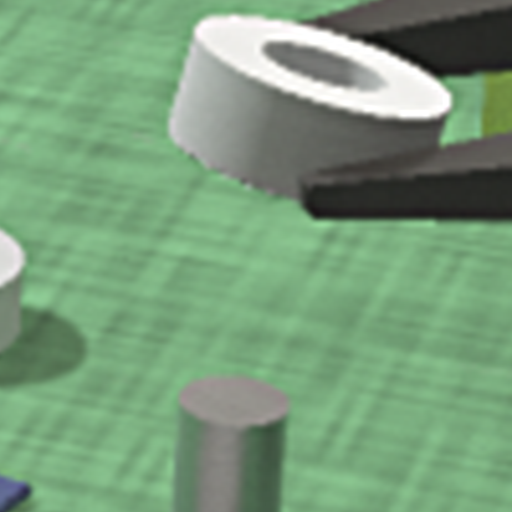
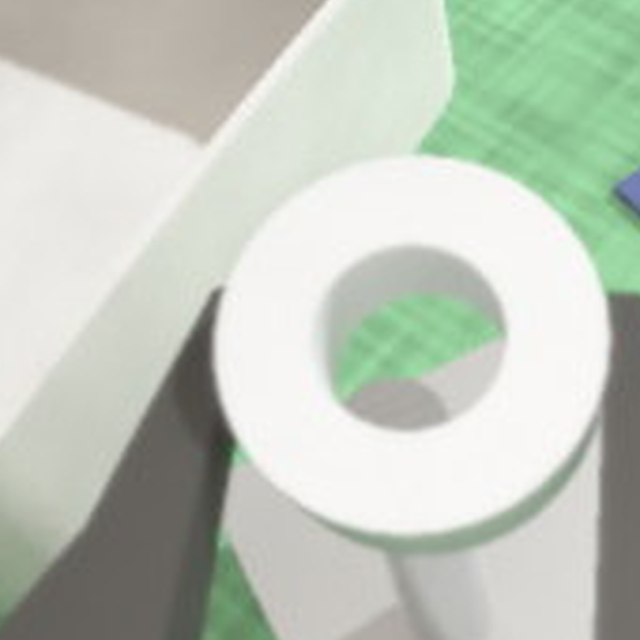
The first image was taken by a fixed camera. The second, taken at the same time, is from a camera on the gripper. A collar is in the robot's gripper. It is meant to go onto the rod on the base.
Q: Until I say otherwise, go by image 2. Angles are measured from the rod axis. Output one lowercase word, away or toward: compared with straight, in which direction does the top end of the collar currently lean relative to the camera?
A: toward
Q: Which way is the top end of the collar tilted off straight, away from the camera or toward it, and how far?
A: Toward the camera, 13 degrees
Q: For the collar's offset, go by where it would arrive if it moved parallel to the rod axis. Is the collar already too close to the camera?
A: Yes
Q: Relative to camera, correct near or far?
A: Far
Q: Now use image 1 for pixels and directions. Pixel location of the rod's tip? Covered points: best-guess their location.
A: x=234, y=400
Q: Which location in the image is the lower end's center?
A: x=294, y=164
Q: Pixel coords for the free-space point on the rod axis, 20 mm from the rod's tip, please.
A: x=248, y=243
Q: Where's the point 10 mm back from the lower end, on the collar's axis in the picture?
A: x=318, y=83
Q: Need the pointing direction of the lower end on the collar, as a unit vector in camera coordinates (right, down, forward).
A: [-0.28, 0.90, 0.34]
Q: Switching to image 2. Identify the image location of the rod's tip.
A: x=390, y=430
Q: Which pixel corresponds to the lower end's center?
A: x=424, y=379
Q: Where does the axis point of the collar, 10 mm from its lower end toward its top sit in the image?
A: x=411, y=344
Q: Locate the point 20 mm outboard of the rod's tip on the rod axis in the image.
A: x=358, y=331
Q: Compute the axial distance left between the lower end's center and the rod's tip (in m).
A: 0.0258 m
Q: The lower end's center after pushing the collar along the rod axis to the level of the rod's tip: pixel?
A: x=456, y=502
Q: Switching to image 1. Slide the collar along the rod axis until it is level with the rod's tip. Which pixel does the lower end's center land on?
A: x=276, y=365
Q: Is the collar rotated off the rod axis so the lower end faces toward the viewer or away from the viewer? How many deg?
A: Toward, 8 degrees
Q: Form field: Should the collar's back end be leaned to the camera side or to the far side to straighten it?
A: The back end should be leaned 8° to the camera side.
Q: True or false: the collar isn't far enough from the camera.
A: False
